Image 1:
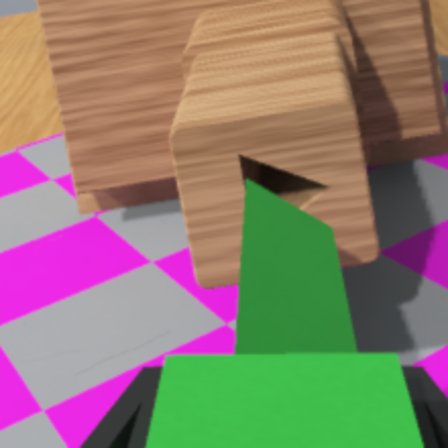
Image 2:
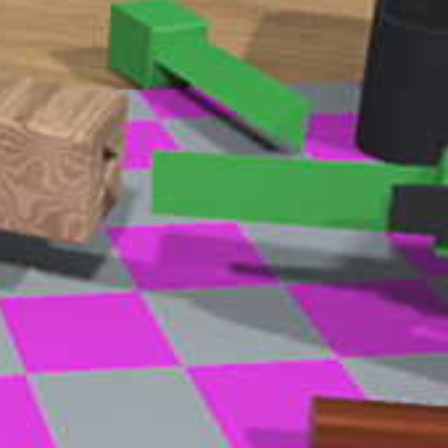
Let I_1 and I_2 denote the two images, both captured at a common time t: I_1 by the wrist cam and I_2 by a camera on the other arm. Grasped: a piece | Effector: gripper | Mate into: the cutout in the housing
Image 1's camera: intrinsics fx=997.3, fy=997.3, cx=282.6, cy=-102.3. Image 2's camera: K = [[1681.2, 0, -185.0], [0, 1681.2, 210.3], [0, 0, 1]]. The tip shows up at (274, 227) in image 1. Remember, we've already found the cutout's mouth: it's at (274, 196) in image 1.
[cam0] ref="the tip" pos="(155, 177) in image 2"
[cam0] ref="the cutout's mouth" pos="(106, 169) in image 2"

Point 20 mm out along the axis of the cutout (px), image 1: (273, 264)
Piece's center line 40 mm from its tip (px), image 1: (279, 378)
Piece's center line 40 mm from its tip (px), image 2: (365, 192)
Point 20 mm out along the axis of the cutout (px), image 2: (205, 186)
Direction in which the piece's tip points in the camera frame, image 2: [-0.92, -0.08, 0.40]
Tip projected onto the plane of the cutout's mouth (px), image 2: (106, 169)
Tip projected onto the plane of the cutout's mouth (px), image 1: (275, 196)
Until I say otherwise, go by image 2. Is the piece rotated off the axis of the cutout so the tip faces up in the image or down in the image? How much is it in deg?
Down, 6°
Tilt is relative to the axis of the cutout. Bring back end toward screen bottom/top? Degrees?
Toward screen bottom, 6°
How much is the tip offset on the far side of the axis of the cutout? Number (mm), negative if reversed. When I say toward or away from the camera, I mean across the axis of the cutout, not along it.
0.1
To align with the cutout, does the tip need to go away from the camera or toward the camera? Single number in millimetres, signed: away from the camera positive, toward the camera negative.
-0.1
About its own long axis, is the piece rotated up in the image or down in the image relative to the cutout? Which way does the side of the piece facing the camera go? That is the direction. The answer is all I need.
Up
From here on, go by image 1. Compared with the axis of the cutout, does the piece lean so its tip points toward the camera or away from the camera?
Away
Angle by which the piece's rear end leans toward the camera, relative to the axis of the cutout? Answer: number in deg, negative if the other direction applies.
6
